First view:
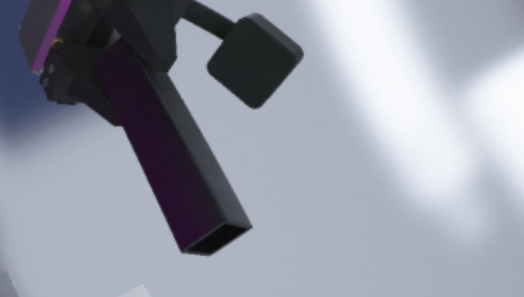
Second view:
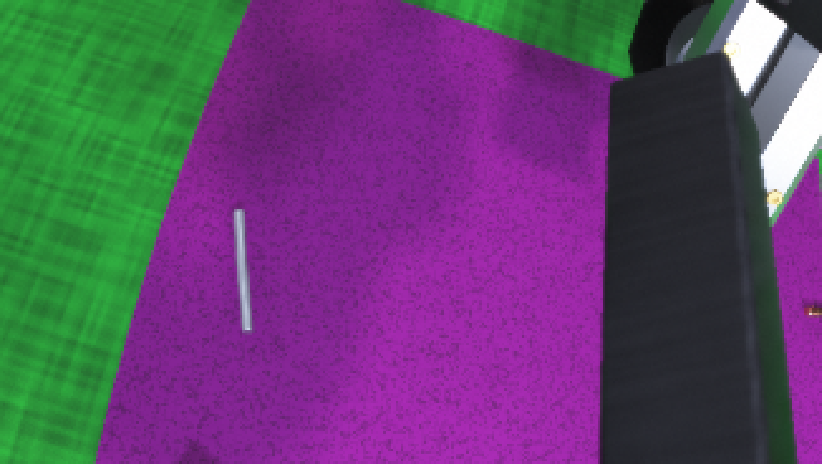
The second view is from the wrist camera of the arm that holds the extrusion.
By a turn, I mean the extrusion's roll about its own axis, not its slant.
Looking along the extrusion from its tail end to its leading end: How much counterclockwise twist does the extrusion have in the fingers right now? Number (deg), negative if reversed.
19.4
